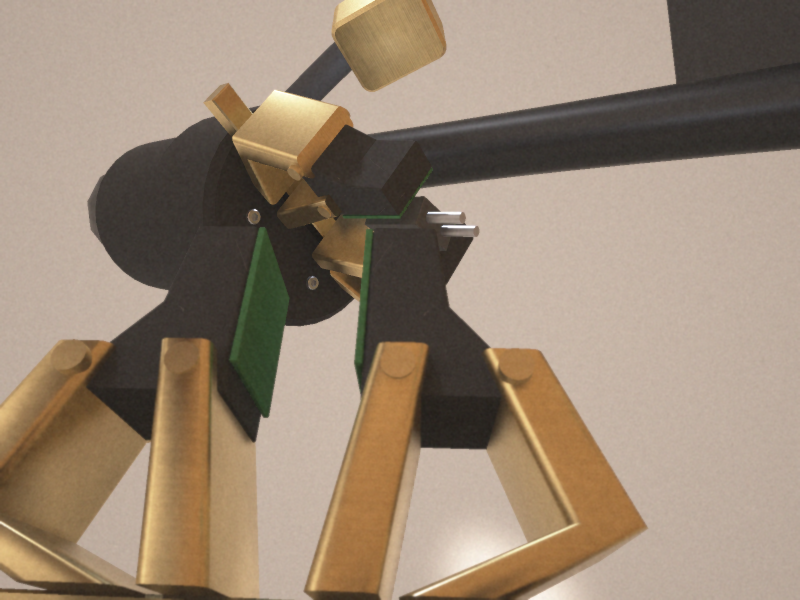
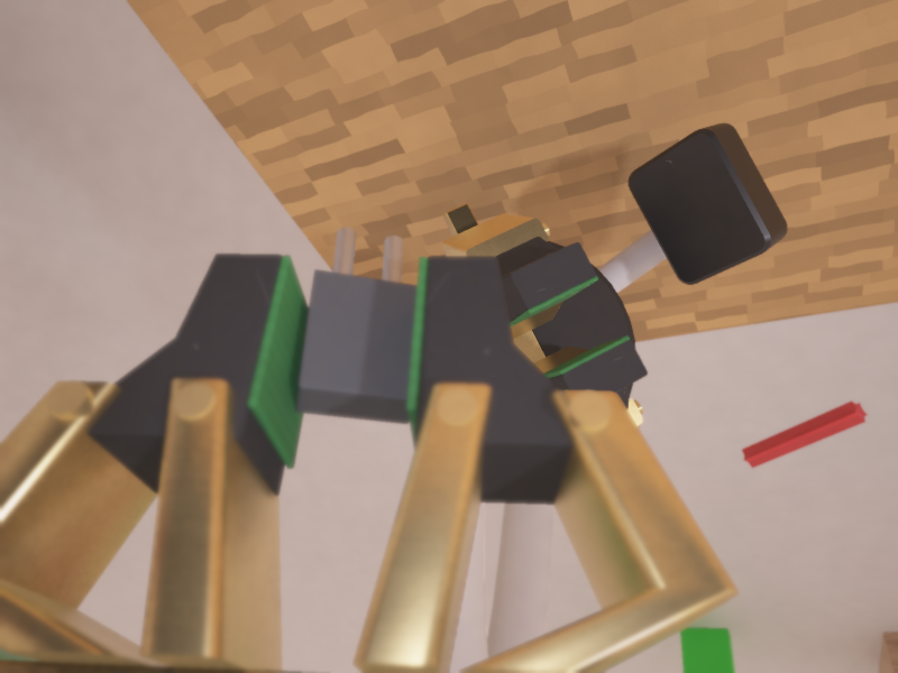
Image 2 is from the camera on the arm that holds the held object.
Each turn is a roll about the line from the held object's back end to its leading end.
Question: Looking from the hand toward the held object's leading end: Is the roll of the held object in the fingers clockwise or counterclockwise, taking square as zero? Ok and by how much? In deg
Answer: Clockwise, 17°
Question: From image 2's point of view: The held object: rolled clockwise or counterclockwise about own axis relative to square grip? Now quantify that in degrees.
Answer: Clockwise, 17°
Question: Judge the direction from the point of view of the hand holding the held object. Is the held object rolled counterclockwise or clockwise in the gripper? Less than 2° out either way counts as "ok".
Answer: Clockwise
